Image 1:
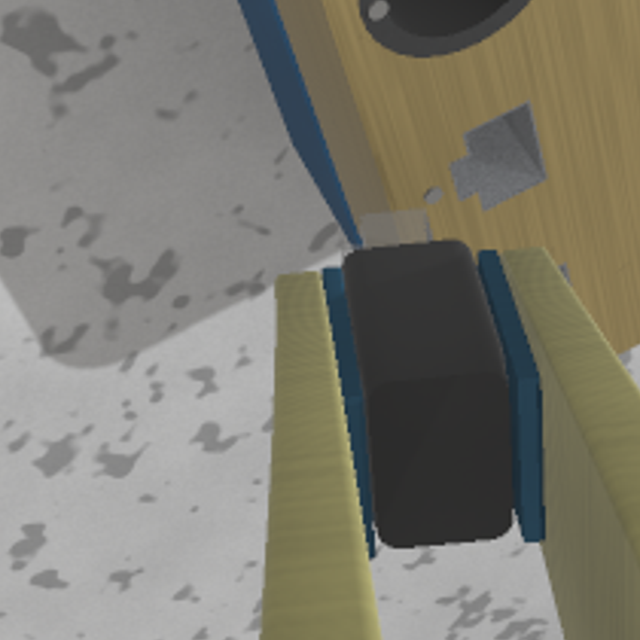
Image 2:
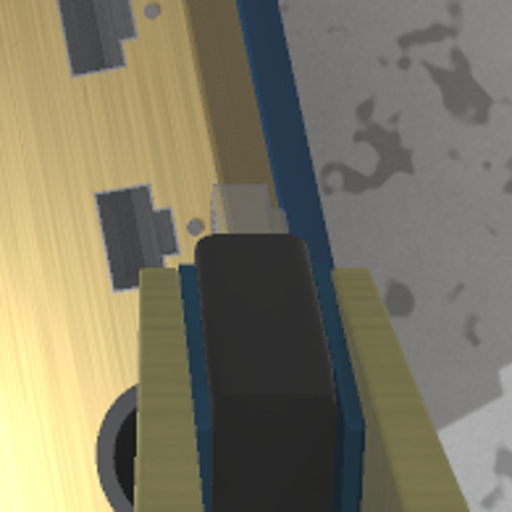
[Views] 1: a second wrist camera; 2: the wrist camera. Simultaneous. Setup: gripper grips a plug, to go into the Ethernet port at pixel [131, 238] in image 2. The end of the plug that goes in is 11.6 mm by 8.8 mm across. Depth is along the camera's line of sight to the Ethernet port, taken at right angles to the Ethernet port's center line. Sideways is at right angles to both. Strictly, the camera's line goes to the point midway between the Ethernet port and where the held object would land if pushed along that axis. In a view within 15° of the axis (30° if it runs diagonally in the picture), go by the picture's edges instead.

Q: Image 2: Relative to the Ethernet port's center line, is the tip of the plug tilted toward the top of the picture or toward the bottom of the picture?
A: Up
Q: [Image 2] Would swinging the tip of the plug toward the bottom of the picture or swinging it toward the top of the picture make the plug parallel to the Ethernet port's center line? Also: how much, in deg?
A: Down, 23°
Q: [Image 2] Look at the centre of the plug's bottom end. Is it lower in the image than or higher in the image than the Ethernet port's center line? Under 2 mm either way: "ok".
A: Higher
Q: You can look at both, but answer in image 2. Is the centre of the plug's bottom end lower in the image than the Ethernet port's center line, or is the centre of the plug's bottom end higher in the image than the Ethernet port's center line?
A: Higher
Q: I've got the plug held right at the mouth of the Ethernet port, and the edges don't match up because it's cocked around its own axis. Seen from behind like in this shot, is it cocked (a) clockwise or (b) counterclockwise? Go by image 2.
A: a
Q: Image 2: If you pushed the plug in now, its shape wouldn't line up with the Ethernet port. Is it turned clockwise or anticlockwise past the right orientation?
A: It's turned clockwise past it.
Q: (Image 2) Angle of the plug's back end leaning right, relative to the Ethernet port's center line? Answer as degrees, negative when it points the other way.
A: +16
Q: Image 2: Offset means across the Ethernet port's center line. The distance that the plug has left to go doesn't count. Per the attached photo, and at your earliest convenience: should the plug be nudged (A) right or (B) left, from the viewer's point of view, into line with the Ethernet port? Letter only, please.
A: B
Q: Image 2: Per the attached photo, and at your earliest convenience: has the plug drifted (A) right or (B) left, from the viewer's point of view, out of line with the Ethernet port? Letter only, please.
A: A
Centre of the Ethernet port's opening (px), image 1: (505, 157)
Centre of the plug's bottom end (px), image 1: (395, 262)
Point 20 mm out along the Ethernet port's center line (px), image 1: (592, 286)
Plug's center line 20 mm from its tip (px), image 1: (415, 347)
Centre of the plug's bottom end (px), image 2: (238, 225)
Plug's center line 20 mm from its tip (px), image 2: (252, 325)
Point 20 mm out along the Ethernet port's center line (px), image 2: (83, 265)
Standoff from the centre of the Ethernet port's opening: 6 mm
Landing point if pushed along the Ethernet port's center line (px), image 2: (248, 218)
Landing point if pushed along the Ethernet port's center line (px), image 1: (372, 224)
